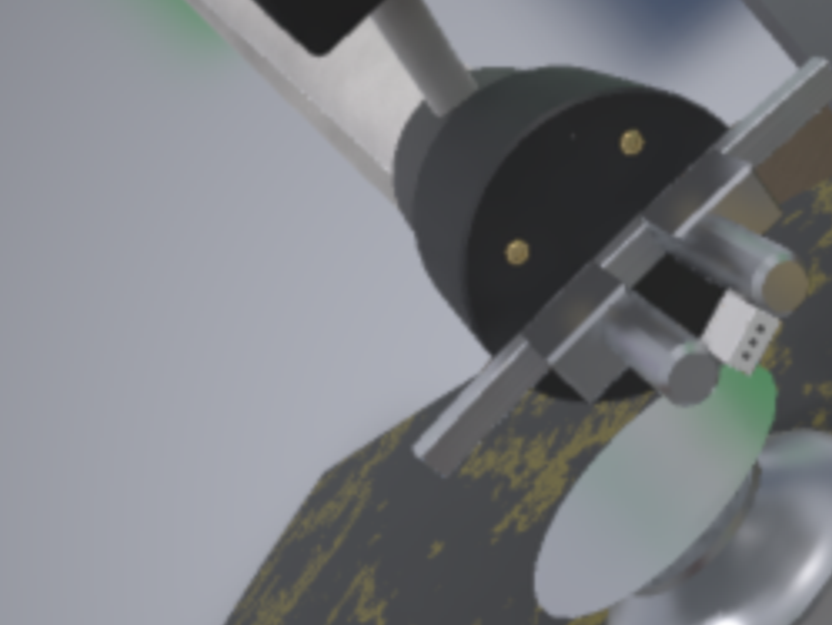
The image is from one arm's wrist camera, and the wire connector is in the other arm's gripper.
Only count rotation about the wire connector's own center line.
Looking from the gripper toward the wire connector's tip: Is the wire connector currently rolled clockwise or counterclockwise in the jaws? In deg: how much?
clockwise, 18.4 degrees

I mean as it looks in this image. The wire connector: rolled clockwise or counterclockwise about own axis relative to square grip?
counterclockwise
